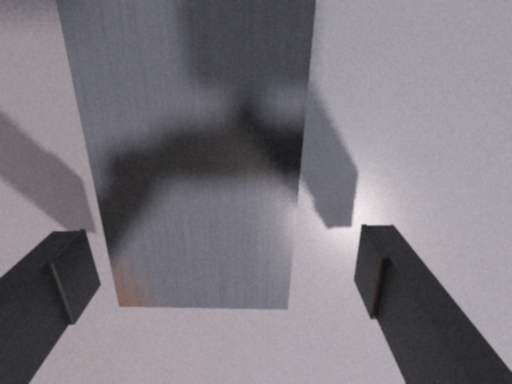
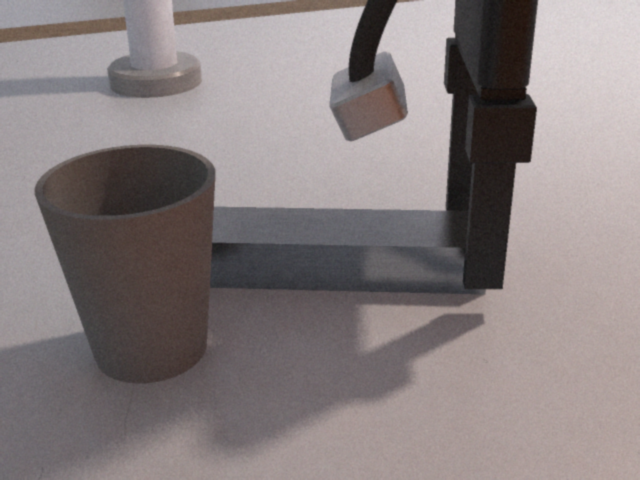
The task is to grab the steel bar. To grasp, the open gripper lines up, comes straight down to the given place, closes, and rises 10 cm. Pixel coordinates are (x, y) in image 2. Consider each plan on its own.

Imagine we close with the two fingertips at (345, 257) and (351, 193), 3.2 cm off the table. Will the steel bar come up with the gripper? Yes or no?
No

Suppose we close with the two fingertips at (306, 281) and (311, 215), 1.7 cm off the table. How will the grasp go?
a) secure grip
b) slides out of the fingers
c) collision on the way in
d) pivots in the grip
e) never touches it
d
